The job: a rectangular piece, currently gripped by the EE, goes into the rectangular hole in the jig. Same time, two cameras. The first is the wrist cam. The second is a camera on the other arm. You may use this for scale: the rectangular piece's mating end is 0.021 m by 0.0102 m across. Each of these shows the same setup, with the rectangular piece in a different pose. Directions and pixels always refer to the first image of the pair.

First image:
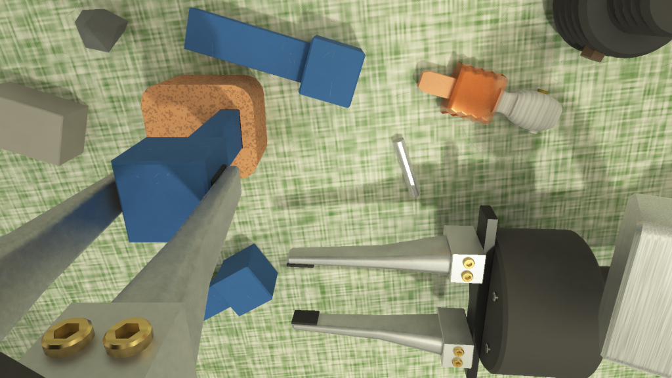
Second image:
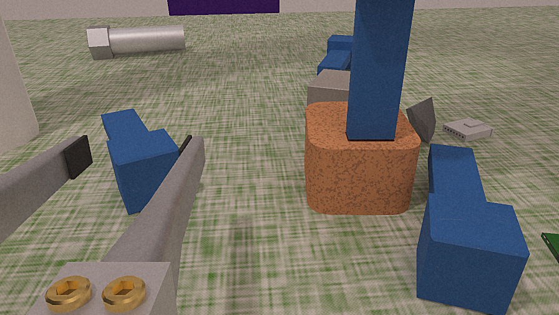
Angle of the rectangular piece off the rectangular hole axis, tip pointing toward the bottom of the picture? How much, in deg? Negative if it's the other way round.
0

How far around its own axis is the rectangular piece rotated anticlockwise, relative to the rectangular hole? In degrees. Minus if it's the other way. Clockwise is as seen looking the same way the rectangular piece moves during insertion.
0

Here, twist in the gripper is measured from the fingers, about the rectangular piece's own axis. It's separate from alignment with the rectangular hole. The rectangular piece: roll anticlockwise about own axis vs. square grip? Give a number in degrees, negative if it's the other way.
0

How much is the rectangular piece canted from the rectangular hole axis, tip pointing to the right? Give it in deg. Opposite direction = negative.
0

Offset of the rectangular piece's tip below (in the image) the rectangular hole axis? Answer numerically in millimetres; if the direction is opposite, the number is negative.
0.0
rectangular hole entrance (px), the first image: (231, 129)

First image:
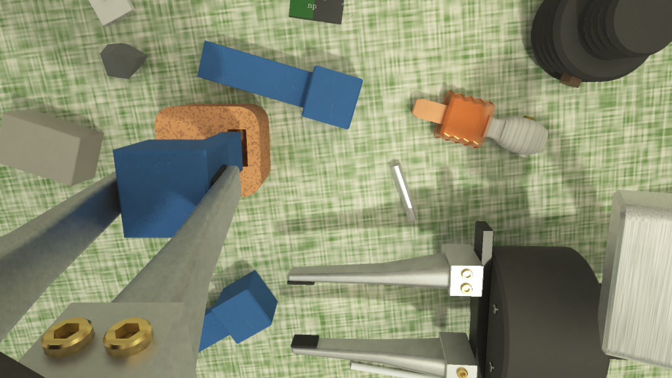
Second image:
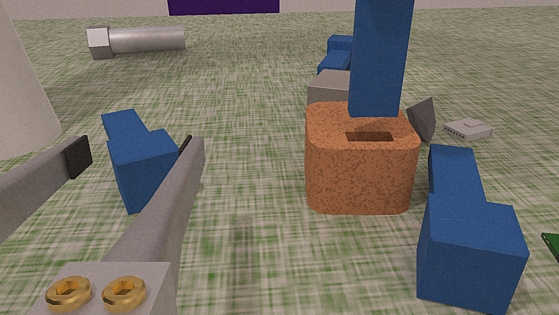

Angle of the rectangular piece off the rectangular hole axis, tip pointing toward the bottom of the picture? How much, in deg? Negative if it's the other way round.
0

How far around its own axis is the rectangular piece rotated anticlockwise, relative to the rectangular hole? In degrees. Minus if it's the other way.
0

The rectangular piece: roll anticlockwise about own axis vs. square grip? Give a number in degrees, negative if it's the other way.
0

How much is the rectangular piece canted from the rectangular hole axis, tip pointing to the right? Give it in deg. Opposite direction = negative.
0

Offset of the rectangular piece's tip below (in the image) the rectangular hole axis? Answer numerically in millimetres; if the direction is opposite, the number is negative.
0.0
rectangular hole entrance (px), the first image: (237, 148)

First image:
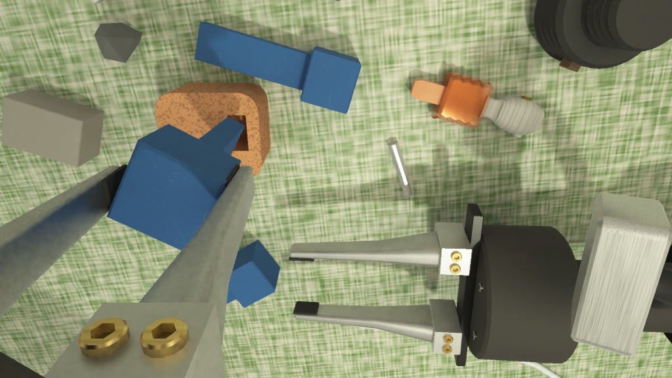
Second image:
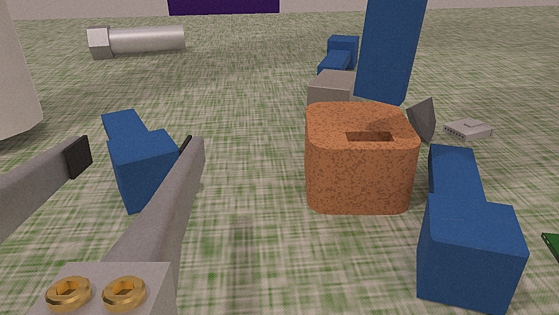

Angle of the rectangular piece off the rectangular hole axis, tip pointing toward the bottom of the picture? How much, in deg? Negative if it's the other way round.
+4

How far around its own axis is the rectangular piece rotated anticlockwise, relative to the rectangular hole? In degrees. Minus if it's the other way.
-29

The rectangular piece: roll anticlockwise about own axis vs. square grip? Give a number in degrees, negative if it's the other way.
-29

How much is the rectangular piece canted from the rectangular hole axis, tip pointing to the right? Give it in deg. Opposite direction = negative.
-1

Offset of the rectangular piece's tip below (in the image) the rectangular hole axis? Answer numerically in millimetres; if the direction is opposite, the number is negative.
-2.5
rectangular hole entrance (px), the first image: (238, 133)
